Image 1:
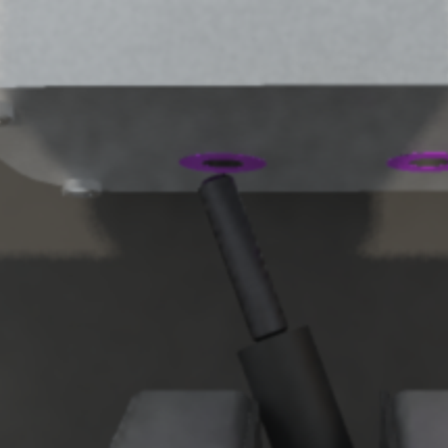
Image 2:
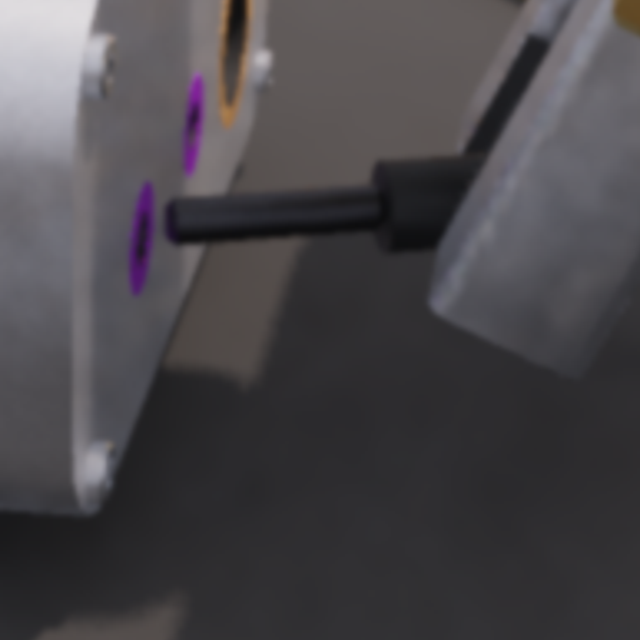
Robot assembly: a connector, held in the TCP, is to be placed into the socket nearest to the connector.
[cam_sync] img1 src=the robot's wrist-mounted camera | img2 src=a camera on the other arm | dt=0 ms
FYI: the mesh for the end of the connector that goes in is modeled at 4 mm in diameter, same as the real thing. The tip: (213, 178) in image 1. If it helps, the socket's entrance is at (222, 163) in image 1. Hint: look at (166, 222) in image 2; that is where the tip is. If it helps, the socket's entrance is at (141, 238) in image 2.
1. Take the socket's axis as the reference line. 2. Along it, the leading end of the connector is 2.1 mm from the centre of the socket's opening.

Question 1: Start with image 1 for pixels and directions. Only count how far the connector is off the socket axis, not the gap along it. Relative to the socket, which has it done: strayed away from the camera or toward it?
toward
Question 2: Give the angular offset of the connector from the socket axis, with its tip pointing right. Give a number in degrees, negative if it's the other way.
-20
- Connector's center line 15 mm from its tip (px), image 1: (262, 311)
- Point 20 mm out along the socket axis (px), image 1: (220, 349)
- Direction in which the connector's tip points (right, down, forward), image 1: [-0.35, -0.93, 0.13]
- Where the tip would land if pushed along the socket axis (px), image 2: (140, 220)
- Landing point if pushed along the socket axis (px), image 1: (214, 159)
